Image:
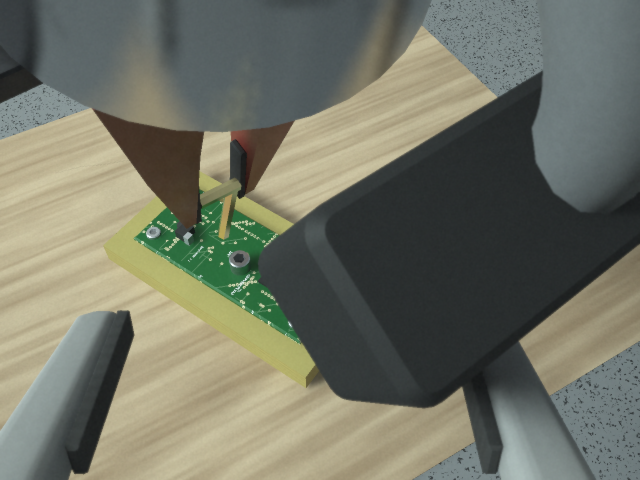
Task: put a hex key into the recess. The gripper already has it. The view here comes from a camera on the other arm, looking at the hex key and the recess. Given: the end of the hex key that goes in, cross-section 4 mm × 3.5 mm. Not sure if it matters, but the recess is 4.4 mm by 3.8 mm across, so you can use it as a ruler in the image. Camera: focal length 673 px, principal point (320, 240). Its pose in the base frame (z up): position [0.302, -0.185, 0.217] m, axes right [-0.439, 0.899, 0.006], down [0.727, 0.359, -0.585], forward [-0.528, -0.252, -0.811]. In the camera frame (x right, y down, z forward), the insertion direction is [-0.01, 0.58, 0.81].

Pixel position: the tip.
(223, 234)
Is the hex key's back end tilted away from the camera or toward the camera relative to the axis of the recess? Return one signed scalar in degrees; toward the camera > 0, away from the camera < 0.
12
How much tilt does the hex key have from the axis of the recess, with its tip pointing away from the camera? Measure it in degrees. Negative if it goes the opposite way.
12
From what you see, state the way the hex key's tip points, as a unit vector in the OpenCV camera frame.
[-0.21, 0.43, 0.88]
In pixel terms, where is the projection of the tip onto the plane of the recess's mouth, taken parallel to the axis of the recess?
(227, 258)
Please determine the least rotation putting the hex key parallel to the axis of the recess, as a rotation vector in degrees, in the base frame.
[15, -3, 0]
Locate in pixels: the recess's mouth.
(239, 258)
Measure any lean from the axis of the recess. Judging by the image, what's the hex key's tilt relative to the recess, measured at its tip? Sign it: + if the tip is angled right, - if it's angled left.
-9°
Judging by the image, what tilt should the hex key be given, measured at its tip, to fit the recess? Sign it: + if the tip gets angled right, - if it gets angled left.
9°
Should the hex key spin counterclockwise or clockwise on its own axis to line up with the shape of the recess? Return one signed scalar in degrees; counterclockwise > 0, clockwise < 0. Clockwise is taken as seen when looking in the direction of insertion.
18
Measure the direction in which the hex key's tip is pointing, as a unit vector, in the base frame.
[-0.06, -0.25, -0.97]
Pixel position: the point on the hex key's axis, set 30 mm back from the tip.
(231, 191)
